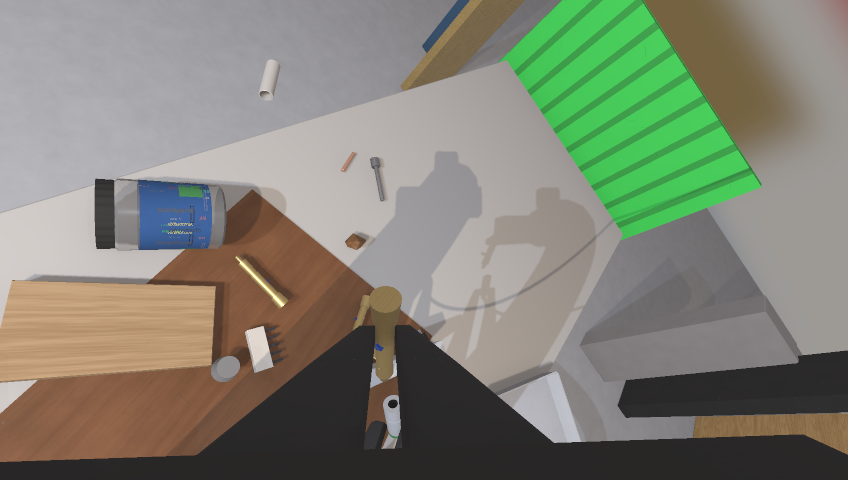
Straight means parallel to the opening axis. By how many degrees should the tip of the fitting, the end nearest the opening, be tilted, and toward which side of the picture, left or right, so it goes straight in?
5.1° to the right

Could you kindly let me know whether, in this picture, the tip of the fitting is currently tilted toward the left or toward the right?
The tip is tilted toward the left.

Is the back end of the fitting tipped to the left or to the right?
right

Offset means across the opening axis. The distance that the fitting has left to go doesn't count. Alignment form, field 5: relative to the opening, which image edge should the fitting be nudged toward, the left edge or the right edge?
Right edge

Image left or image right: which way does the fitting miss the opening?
Image left

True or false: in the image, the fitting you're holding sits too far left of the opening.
True

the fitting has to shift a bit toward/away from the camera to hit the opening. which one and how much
toward, 10 mm

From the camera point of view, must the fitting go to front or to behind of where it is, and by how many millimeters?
To front, 10 mm

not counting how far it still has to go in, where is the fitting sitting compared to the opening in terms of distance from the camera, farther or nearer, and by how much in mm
farther, 10 mm

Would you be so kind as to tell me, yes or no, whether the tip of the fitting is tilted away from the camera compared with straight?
Yes
